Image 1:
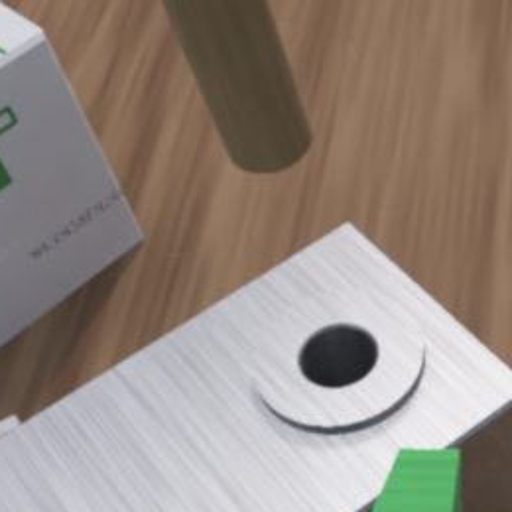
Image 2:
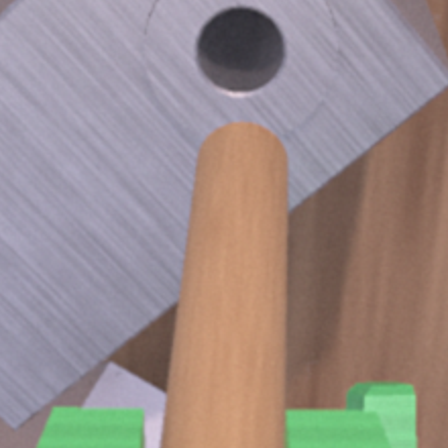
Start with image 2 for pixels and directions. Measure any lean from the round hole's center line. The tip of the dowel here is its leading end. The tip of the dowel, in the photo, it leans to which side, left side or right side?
right

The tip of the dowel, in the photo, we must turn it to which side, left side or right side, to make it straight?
left

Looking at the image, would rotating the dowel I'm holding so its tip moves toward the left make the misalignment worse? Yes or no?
No

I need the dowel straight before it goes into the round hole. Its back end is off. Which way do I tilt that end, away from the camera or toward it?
Toward the camera.
